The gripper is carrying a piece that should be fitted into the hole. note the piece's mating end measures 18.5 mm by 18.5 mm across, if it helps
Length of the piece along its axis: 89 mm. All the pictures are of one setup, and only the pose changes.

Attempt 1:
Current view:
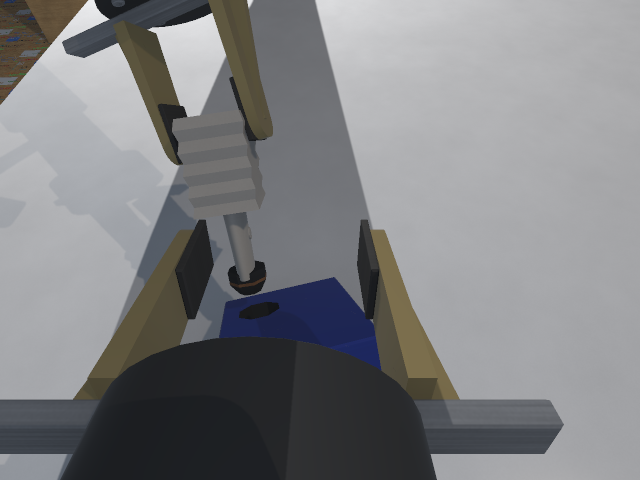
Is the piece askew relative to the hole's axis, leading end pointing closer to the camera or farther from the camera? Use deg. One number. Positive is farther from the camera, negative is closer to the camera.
6.5
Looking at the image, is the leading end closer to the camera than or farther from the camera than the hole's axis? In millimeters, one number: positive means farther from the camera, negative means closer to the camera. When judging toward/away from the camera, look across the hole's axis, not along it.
2.7
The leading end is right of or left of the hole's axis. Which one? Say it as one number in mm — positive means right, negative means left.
-1.9
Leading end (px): [250, 290]
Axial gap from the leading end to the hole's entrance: 10.8 mm

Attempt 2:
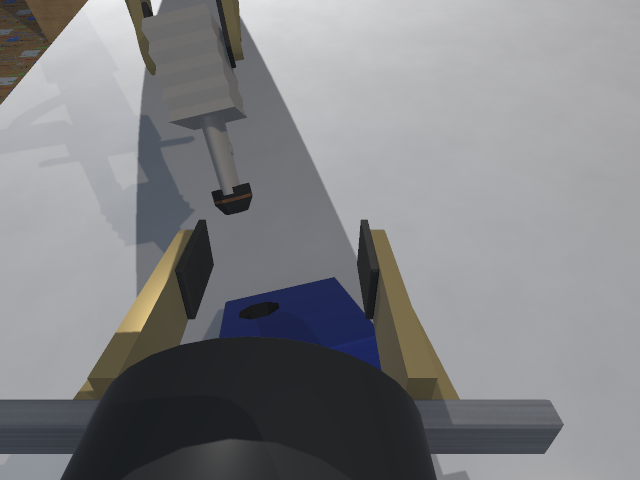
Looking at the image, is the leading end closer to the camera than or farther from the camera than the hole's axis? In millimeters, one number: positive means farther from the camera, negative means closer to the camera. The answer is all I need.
3.2
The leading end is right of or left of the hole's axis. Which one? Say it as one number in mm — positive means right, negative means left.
-0.1
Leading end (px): [237, 212]
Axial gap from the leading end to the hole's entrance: 52.9 mm
